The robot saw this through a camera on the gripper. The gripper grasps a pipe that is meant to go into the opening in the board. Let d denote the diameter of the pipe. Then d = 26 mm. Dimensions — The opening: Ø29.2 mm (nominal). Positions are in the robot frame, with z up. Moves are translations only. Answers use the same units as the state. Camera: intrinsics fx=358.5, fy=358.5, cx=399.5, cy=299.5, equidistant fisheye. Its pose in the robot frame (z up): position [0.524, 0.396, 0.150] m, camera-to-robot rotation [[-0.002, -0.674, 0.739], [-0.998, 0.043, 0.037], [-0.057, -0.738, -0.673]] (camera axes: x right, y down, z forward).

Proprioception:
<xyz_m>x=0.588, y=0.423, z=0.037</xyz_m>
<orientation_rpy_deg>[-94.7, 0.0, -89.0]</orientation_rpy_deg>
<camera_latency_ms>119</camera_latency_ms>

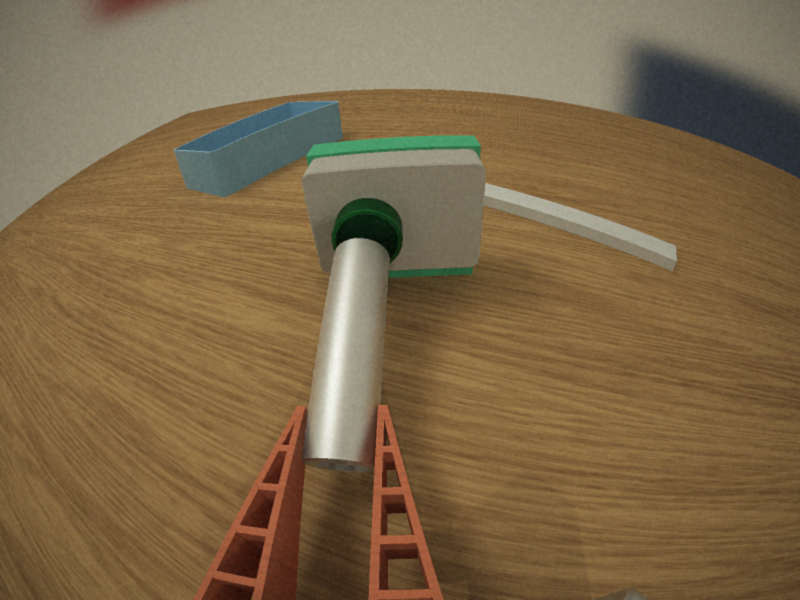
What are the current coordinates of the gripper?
x=0.588, y=0.423, z=0.037

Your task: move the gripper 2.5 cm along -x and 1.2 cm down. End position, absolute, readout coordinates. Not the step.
x=0.563, y=0.423, z=0.025
